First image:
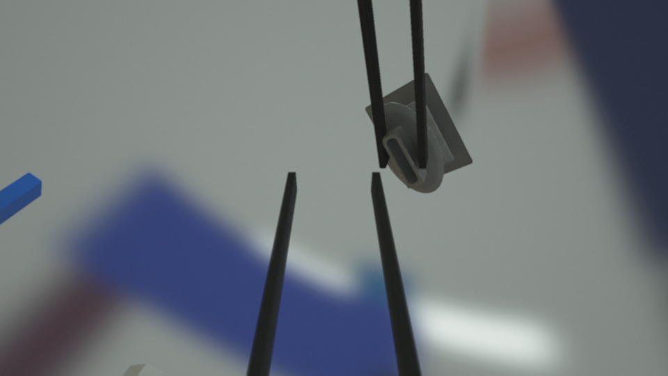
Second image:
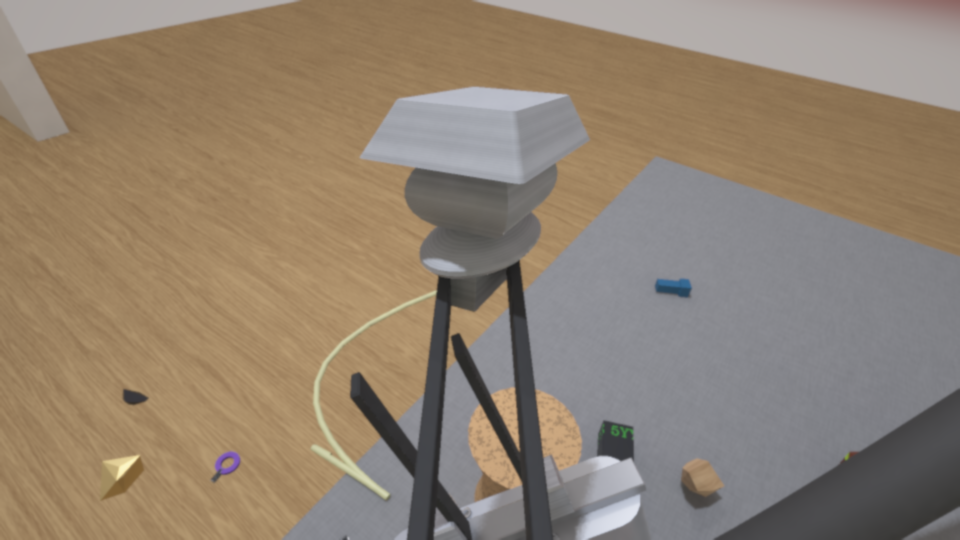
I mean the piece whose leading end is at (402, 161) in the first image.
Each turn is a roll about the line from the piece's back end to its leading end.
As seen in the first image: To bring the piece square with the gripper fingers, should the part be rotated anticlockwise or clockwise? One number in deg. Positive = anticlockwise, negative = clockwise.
-25
